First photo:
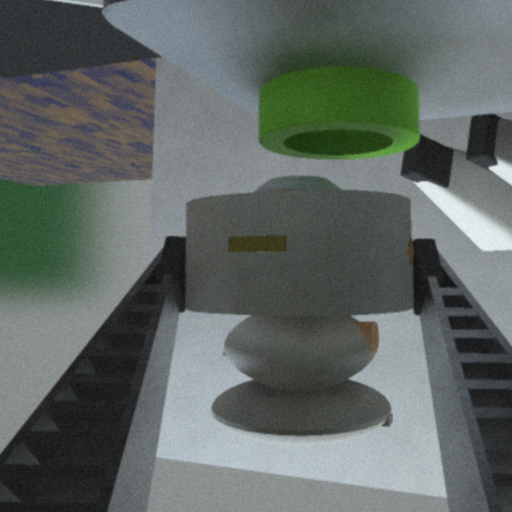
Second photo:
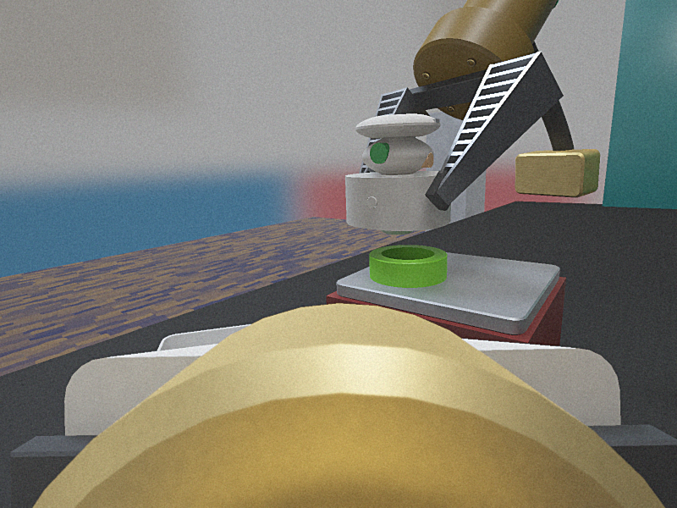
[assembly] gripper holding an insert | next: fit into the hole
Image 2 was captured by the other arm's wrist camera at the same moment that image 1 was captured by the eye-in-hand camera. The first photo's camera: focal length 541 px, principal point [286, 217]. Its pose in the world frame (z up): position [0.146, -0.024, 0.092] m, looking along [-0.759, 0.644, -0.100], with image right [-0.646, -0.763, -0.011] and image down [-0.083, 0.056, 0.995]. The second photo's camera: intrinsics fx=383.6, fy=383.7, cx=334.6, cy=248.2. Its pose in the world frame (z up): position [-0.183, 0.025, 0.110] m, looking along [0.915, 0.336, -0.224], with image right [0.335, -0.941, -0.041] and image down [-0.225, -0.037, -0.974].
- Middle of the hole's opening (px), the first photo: [337, 143]
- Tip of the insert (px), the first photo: [298, 180]
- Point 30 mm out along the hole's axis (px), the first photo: [337, 254]
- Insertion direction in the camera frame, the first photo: [0.01, -0.99, 0.10]
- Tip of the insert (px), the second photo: [397, 231]
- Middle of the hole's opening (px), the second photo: [407, 253]
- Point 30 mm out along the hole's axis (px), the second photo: [407, 199]
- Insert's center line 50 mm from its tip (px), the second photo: [397, 143]
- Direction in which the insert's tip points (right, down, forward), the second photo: [0.04, 0.97, 0.25]
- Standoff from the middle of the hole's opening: 10 mm
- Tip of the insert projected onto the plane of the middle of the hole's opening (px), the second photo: [397, 249]
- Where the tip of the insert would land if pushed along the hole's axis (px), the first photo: [298, 141]
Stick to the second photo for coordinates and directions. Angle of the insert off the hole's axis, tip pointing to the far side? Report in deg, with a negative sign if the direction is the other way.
1
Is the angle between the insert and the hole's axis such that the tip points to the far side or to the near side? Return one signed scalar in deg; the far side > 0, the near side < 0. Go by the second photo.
1
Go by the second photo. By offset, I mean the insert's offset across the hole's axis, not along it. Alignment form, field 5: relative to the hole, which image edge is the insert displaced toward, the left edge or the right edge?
Left edge
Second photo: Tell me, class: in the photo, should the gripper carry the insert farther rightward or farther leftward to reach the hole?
It should carry it farther rightward.
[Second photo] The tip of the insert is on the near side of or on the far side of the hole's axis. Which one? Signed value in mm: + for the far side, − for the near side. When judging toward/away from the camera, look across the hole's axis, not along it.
9
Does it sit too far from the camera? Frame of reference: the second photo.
Yes.
